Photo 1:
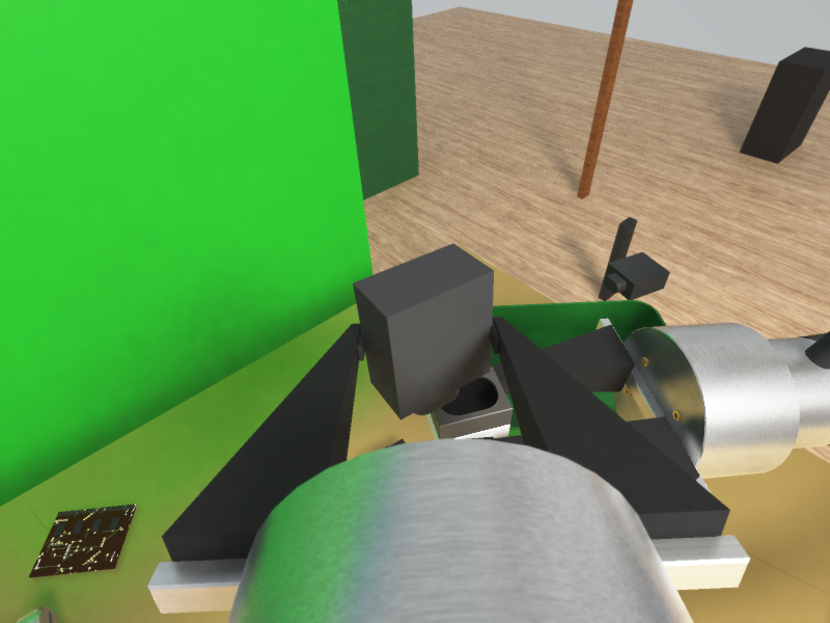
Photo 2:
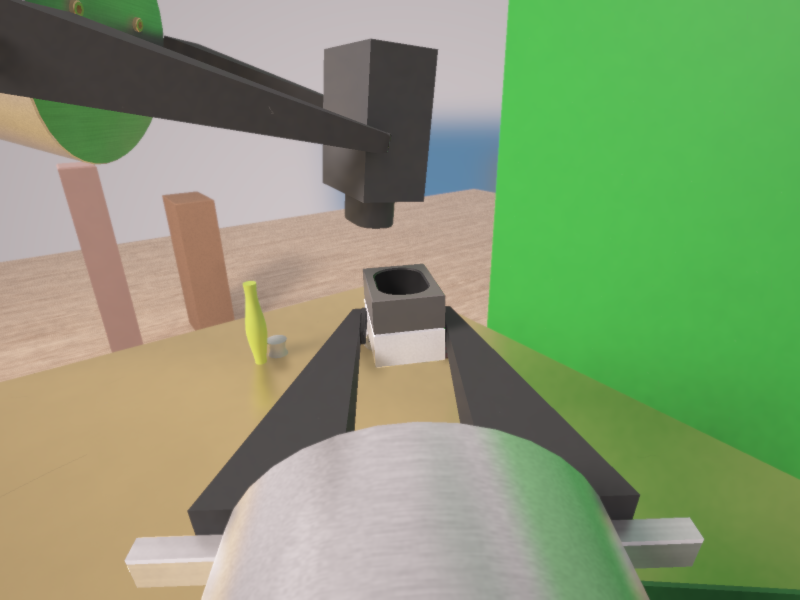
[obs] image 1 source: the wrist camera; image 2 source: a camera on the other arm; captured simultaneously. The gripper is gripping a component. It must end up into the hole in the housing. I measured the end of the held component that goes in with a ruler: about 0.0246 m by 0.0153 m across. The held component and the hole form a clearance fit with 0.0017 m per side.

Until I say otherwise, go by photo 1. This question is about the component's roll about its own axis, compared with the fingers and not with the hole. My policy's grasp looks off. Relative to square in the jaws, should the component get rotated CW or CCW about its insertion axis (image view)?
CW
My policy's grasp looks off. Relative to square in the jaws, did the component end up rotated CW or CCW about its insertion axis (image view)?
CCW
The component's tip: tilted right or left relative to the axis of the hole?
Right
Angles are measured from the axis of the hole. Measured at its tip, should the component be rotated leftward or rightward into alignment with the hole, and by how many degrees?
Leftward, 2.2°
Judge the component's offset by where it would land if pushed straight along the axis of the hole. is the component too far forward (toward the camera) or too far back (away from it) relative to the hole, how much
too far forward, 15.2 mm
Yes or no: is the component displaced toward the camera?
Yes
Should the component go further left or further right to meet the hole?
right
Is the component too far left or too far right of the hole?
left
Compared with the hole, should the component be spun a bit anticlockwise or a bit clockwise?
clockwise
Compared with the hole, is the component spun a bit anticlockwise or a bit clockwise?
anticlockwise
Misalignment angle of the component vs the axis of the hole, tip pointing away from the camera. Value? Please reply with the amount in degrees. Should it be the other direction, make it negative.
-5.8
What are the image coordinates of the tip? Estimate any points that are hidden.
[431, 396]
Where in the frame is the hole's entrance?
[467, 394]
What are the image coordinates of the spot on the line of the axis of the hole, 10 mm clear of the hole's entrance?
[468, 381]
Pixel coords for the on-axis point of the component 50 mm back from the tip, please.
[425, 303]
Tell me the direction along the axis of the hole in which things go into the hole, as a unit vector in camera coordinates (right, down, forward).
[0.04, 0.72, 0.69]
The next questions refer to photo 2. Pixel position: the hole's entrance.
[400, 280]
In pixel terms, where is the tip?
[368, 221]
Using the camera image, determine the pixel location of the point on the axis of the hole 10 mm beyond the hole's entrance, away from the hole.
[399, 255]
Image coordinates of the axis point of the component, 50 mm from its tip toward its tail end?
[375, 85]
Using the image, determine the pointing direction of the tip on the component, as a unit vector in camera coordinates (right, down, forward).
[-0.07, 0.92, 0.37]
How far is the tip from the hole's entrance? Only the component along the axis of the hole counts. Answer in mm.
18.7 mm
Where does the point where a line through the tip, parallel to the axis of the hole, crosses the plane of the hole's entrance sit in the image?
[370, 265]
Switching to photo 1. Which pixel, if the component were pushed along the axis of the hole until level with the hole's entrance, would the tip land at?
[432, 421]
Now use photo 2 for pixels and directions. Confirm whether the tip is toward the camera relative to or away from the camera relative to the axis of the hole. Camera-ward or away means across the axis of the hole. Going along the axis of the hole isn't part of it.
Away
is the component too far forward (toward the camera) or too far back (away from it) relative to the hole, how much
too far back, 18.8 mm
